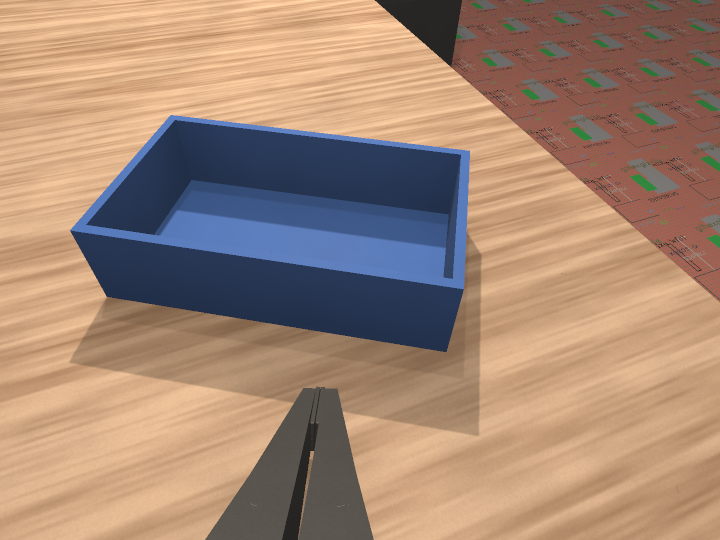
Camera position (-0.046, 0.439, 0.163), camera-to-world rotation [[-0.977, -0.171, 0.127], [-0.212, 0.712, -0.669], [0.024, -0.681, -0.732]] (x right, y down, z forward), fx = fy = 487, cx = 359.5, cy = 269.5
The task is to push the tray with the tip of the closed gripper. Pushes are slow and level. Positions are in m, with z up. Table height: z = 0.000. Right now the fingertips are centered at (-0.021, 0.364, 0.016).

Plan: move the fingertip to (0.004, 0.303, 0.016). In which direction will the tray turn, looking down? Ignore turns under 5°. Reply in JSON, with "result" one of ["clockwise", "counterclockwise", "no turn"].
{"result": "no turn"}

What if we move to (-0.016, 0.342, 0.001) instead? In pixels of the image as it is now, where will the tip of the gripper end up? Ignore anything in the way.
(324, 362)

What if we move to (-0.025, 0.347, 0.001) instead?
(345, 380)

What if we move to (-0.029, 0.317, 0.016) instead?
(372, 295)

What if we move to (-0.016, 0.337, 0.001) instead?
(328, 352)
